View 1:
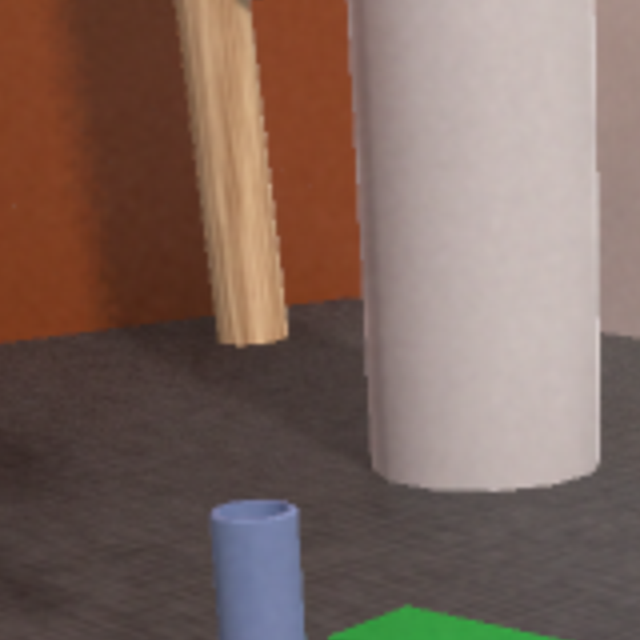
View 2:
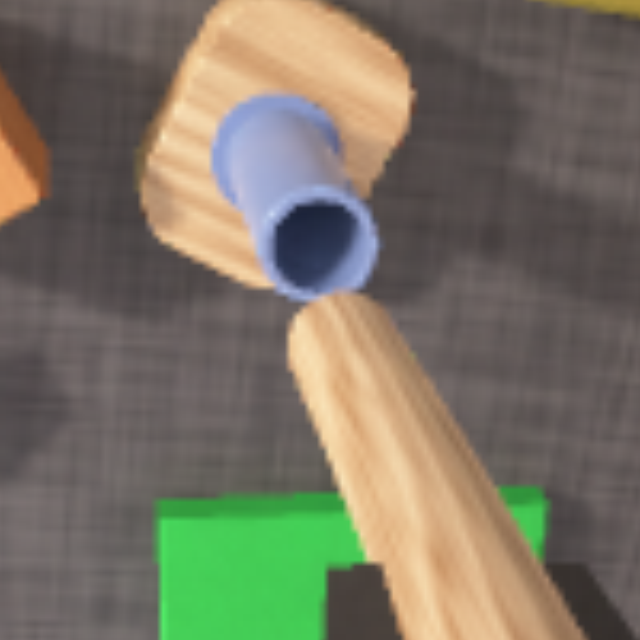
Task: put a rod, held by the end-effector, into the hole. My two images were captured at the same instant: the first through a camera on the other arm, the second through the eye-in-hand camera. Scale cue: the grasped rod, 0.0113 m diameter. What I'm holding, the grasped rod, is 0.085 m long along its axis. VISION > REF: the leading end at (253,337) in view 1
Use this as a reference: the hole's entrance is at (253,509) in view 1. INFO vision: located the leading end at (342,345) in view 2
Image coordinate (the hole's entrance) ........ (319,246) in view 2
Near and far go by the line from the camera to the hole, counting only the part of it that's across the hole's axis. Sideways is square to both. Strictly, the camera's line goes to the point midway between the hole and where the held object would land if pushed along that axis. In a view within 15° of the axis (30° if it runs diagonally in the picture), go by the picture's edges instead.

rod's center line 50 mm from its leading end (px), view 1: (215,25)
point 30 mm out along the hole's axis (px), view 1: (241,335)
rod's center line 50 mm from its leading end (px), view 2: (442,544)
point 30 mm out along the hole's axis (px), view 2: (361,337)
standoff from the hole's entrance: 30 mm
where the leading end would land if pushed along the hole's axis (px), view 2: (303,254)
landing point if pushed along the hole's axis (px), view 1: (265,510)
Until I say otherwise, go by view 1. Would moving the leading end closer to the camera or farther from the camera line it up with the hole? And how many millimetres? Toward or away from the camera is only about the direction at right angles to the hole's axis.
farther, 1 mm
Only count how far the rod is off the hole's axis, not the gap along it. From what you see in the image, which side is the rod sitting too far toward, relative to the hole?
The right
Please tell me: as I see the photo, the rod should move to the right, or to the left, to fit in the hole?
To the left
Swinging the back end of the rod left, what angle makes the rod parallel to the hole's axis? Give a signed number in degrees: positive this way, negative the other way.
-3
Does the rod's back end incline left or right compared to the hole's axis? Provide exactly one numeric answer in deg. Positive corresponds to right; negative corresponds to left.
-3
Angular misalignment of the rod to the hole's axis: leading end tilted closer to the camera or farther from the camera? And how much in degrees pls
farther, 3°
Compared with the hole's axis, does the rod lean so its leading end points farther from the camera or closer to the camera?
farther
